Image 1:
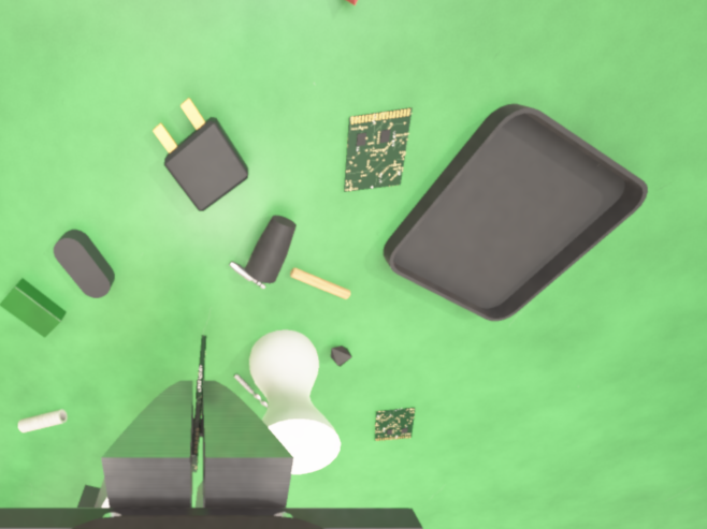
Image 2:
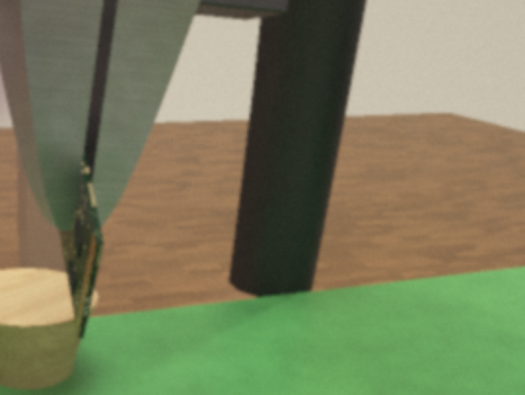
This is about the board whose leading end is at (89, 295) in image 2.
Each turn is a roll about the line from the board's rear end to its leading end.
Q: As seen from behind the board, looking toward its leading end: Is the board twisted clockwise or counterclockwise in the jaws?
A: Clockwise
